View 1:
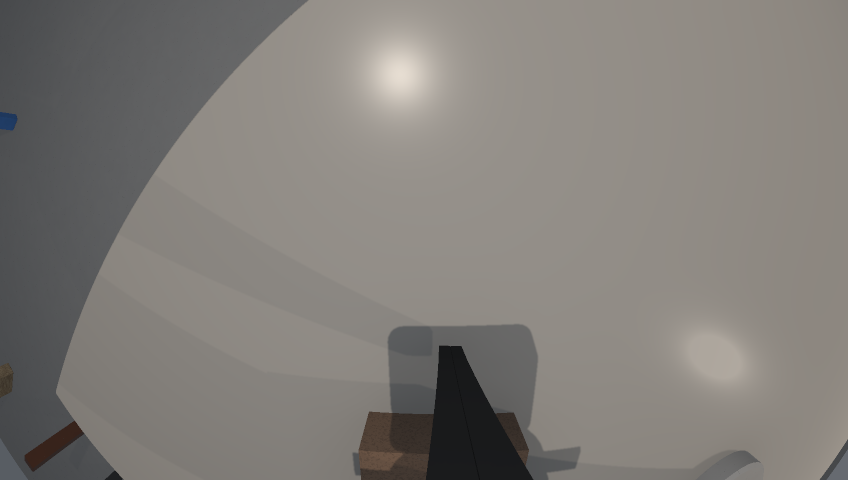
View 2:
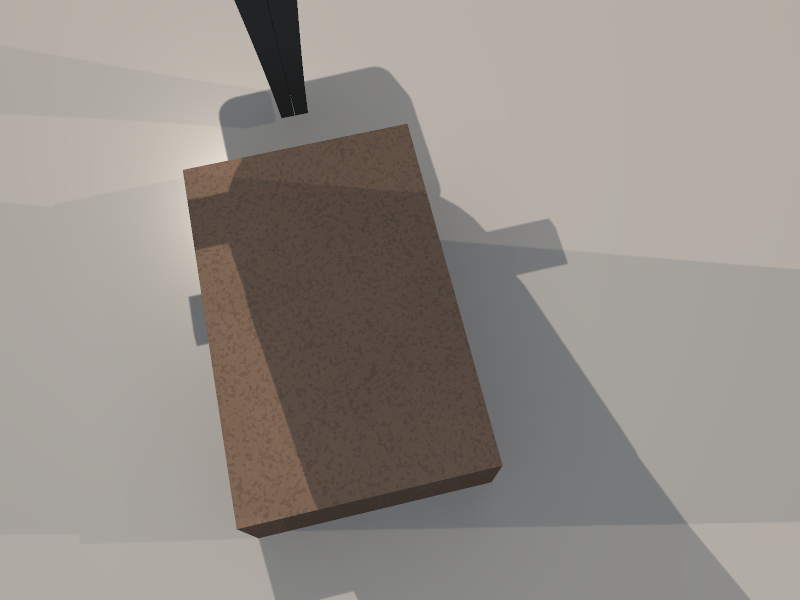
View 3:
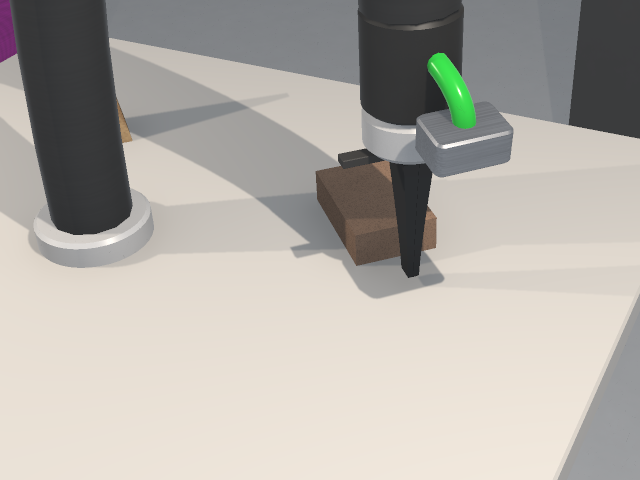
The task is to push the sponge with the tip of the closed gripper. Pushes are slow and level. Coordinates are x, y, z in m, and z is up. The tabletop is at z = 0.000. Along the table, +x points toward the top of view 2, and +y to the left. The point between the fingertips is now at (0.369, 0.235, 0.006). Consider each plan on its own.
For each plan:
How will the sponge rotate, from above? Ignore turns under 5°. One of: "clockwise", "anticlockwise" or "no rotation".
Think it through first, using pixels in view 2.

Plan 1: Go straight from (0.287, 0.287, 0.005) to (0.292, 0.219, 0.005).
Center of mass: (335, 324)
Path: (90, 354) to (333, 333)
The line of the push goes through the center of mass.
That leaves almost no lever to turn it.
Answer: no rotation

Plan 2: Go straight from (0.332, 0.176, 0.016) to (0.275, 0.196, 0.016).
Center of mass: (335, 324)
Path: (486, 188) to (419, 385)
Looking along the push, its line passes 0.027 m left of the center of mass.
Pushing on the left turns it clockwise.
Answer: clockwise

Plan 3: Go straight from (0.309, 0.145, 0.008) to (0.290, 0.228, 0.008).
Center of mass: (335, 324)
Path: (596, 272) to (300, 338)
The line of the push goes through the center of mass.
That leaves almost no lever to turn it.
Answer: no rotation
